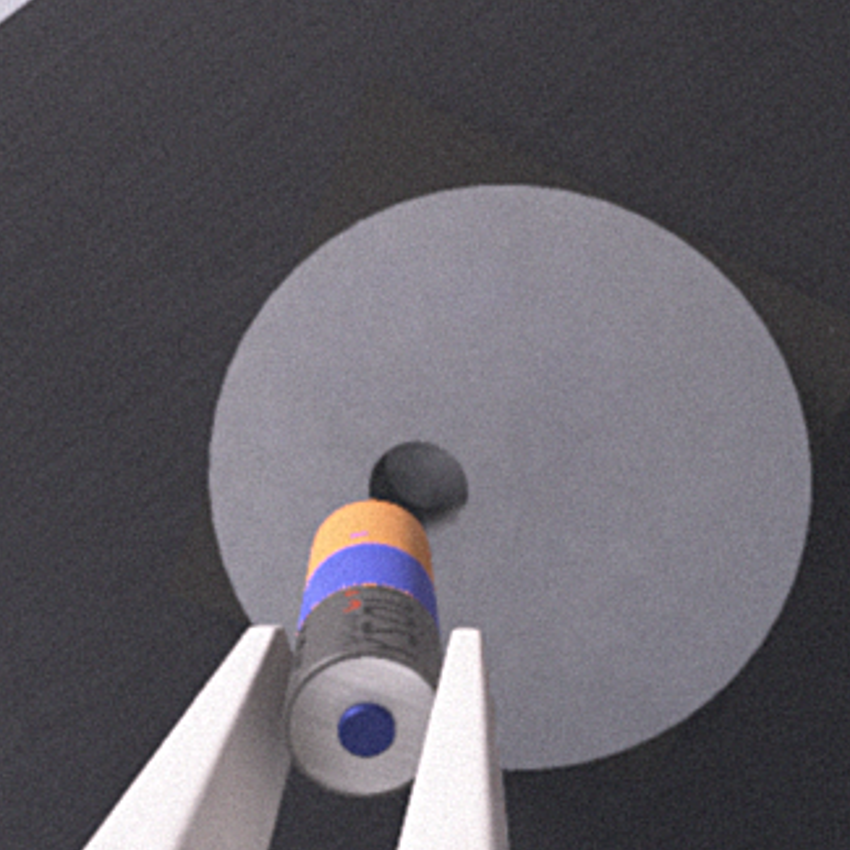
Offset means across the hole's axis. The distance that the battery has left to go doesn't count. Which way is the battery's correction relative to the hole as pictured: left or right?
Right
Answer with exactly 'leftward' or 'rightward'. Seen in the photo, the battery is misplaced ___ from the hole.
leftward
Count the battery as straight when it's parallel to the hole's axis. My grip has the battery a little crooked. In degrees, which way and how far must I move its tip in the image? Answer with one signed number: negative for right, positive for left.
-8°
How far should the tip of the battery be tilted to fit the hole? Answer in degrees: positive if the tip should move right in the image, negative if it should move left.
+8°
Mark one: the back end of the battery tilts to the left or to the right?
right
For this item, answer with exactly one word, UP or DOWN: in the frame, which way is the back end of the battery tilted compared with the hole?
DOWN
